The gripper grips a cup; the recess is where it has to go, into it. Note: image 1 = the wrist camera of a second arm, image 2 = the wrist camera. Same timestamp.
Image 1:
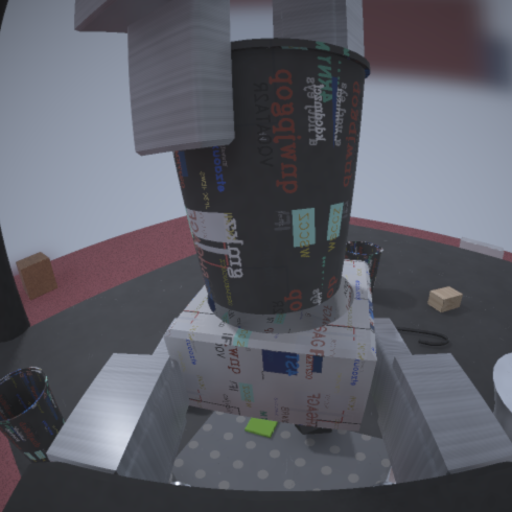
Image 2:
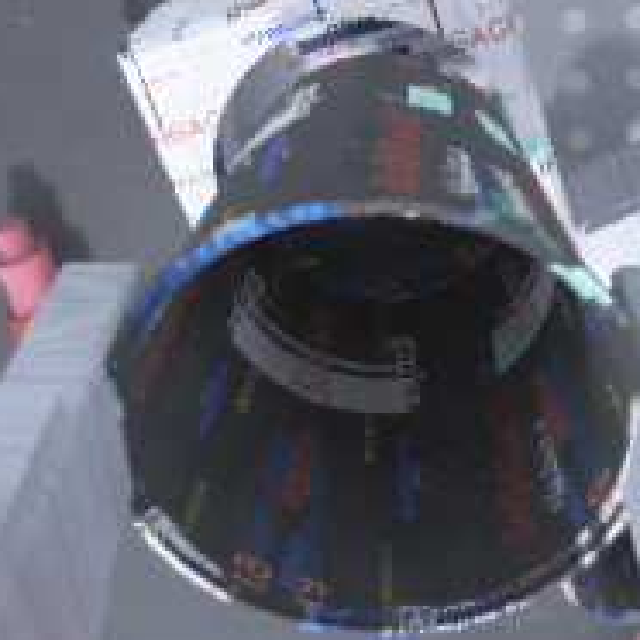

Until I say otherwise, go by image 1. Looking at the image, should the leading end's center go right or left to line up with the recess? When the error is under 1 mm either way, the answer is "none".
Right

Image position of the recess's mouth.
(280, 289)

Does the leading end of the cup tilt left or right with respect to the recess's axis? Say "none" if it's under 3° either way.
none

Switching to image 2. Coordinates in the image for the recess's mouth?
(365, 167)

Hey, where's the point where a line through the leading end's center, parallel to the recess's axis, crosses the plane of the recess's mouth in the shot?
(383, 173)

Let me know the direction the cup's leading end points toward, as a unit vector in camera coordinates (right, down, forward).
[0.03, -0.47, 0.88]

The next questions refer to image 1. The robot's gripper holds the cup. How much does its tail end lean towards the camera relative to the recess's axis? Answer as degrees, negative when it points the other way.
-2

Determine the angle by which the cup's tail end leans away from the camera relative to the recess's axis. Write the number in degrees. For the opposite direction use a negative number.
+2

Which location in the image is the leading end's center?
(273, 279)

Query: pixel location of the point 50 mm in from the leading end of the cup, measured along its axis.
(265, 130)

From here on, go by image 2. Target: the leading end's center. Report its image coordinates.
(383, 185)

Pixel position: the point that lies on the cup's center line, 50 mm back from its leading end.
(379, 355)

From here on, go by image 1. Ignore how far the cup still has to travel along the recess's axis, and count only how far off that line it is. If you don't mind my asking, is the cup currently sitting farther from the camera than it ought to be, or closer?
closer

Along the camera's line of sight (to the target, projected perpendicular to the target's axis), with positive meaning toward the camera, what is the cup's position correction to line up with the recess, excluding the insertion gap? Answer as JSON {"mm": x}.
{"mm": -2.0}

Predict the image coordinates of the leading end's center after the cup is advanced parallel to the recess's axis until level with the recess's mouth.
(273, 292)
